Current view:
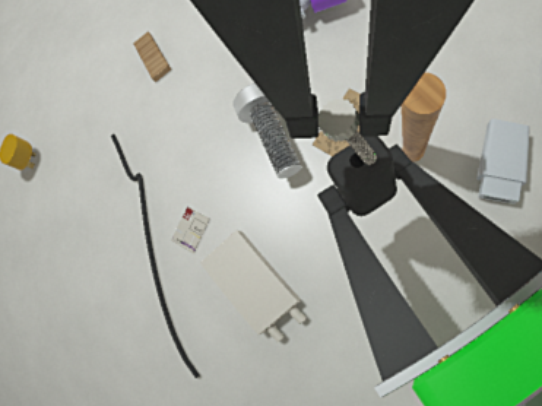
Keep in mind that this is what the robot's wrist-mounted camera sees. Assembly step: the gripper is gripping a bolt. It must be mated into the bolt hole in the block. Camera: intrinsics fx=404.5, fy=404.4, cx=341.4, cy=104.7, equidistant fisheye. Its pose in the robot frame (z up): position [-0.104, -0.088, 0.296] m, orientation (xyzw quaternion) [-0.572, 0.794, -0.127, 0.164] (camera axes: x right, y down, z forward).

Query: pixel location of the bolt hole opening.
(357, 160)

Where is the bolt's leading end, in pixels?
(370, 158)

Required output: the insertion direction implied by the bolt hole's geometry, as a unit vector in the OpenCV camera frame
[0.17, 0.48, 0.86]

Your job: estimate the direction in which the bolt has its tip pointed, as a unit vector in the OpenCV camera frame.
[0.34, 0.45, 0.82]

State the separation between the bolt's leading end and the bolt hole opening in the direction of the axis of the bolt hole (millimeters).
1.5

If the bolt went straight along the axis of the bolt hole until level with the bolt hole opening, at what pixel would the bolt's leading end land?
(370, 159)

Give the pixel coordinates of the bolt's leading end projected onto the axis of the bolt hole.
(357, 158)

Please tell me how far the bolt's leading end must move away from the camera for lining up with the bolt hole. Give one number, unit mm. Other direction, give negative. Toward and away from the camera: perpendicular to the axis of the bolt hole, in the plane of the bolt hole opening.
1.7

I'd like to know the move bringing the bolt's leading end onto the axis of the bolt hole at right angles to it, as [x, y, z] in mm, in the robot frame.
[1.7, 5.5, -0.3]

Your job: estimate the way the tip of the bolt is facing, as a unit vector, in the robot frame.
[-0.16, -0.19, -0.97]

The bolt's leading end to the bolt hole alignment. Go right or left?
left

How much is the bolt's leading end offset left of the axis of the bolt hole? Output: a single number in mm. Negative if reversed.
-5.5

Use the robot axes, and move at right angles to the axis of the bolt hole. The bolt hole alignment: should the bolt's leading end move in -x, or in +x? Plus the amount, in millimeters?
1.7 mm +x

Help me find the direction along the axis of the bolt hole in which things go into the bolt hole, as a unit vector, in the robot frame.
[-0.12, -0.02, -0.99]

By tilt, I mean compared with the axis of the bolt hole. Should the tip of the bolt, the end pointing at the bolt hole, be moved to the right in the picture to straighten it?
No

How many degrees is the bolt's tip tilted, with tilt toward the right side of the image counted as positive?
10°

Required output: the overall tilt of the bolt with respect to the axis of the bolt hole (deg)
10
